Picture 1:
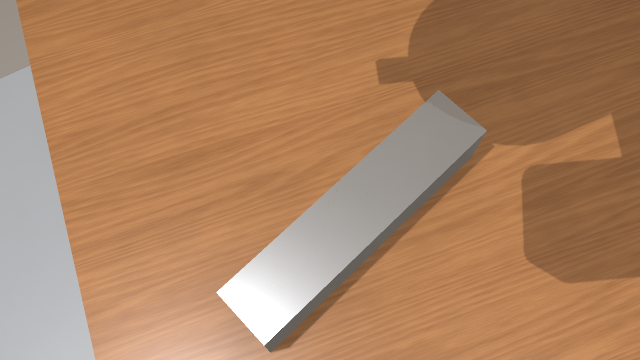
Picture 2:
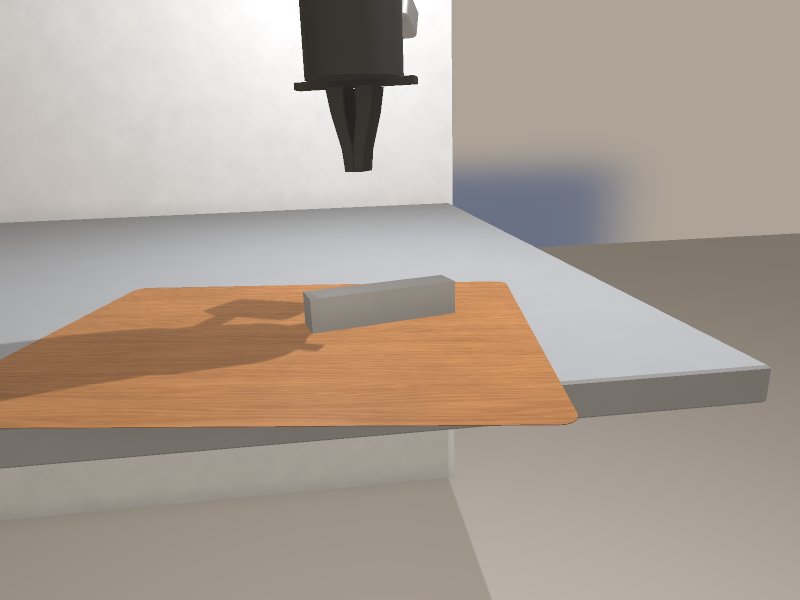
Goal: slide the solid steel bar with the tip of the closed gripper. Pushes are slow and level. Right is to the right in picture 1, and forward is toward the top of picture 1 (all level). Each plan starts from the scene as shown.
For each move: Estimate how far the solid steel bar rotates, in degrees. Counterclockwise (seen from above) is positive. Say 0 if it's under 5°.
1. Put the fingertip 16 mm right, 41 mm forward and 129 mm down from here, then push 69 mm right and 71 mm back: -42
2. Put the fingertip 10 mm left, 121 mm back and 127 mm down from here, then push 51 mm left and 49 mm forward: -30
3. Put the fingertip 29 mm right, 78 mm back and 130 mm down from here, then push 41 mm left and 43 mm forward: -36
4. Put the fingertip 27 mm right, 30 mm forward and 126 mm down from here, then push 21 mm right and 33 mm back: -20
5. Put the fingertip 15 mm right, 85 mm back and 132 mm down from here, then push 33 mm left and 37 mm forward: -31
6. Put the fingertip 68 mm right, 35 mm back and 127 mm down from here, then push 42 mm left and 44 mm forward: 33
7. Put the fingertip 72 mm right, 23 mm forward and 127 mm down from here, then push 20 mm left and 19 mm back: 0
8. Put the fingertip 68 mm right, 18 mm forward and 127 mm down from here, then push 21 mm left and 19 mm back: 0
